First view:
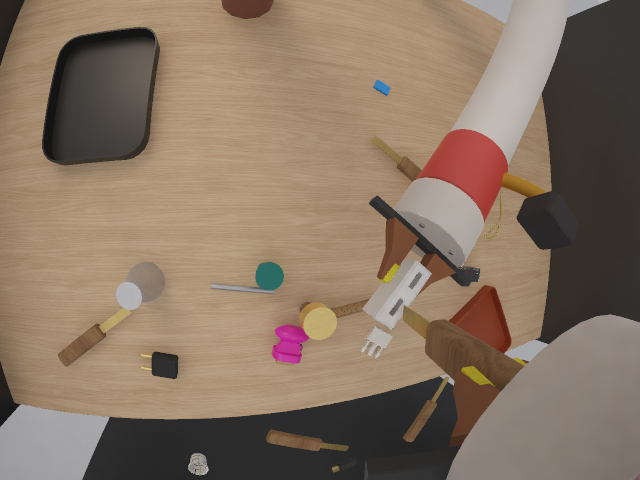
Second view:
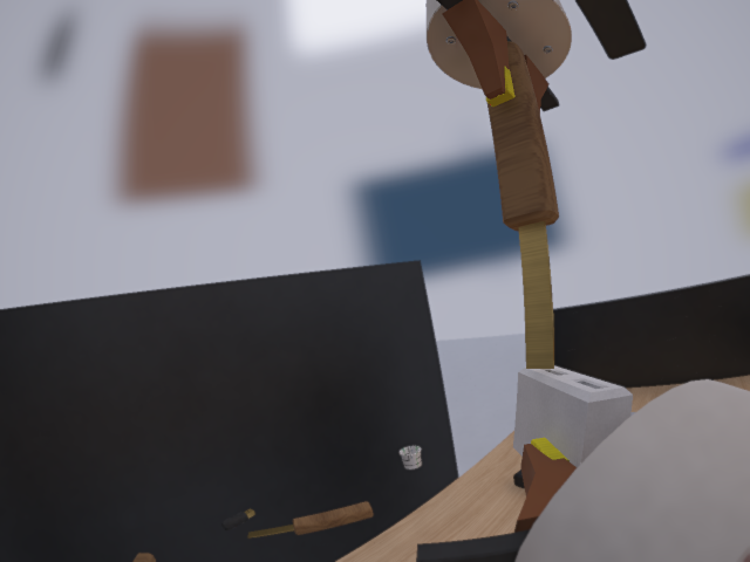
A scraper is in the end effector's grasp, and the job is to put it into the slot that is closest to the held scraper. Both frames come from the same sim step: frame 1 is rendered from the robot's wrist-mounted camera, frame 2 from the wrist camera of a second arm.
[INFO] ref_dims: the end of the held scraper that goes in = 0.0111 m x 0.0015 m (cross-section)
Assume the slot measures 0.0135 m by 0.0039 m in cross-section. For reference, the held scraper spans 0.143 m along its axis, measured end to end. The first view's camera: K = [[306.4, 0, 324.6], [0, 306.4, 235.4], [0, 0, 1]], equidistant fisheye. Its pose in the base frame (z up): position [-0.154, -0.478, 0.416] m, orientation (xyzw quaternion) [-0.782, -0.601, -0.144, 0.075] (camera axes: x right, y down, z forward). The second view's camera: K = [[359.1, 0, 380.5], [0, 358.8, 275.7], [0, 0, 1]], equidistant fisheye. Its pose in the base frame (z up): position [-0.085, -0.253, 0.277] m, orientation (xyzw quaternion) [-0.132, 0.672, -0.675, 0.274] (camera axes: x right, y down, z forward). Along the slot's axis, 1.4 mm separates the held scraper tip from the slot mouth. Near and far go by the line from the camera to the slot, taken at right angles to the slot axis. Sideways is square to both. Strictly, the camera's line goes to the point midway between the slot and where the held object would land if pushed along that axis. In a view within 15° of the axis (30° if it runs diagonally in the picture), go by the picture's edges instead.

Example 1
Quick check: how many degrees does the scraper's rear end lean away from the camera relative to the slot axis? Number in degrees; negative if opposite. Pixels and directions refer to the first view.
-1

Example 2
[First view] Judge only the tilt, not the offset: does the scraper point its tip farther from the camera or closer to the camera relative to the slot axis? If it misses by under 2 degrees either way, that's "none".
none

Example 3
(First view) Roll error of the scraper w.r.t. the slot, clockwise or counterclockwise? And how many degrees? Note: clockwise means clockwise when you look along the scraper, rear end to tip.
40 degrees counterclockwise

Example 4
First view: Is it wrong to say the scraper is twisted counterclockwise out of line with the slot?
No

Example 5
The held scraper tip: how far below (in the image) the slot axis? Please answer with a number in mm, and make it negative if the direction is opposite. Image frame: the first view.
1.5

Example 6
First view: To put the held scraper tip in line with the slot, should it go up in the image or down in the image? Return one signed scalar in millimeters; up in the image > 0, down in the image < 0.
1.5

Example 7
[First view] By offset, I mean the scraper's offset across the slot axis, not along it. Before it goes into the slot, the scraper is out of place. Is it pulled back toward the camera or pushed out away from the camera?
Pushed out

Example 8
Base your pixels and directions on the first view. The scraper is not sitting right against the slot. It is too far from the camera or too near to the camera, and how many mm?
Too far from the camera, by 5.9 mm.

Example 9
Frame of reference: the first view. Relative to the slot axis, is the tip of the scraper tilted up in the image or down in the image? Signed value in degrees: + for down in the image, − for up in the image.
-6

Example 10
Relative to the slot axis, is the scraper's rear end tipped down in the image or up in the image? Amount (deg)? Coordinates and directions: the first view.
6 degrees down
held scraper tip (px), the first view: x=403, y=312
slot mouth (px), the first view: x=396, y=307
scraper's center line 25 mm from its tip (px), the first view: x=416, y=322
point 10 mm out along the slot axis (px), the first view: x=402, y=309
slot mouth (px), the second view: x=554, y=371
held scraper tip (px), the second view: x=540, y=368
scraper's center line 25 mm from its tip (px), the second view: x=538, y=300
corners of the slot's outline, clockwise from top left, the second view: x=541, y=368, x=550, y=368, x=567, y=374, x=558, y=374
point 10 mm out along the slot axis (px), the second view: x=555, y=344
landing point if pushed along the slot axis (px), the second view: x=539, y=372
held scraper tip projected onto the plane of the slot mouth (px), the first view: x=402, y=312

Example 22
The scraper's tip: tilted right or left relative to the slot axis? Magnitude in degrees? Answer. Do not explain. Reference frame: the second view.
3 degrees right

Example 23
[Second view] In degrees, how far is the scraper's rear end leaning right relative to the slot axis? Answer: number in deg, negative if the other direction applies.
-3

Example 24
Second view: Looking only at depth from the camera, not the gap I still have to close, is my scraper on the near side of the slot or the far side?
It's on the near side.
